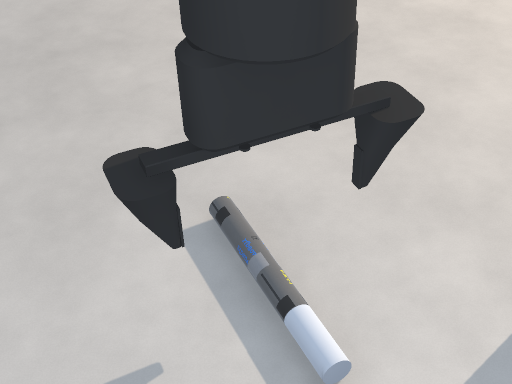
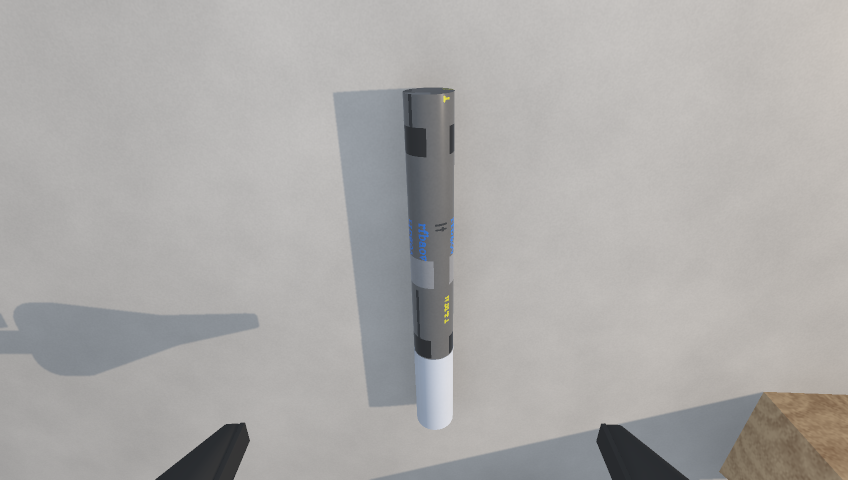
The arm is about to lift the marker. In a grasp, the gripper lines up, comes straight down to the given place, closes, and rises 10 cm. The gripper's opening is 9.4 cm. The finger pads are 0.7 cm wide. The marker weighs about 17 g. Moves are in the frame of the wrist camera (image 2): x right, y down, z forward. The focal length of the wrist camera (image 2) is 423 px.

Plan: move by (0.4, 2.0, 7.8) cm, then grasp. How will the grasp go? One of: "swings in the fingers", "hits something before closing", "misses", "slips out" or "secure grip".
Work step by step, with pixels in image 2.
Open fingertips: (327, 397) and (535, 397)
Their height above the table: 0.5 cm
Way in: clear.
The fingers overlap it by 1.1 cm from their tips.
Width at the pads: 1.5 cm
Once gripped, the pads press on it head-on.
Weight: about 17 g
Center of mass: (432, 285), 6.2 cm horizontally from the middle of where it's gripped
The pads can hold that.
Answer: secure grip
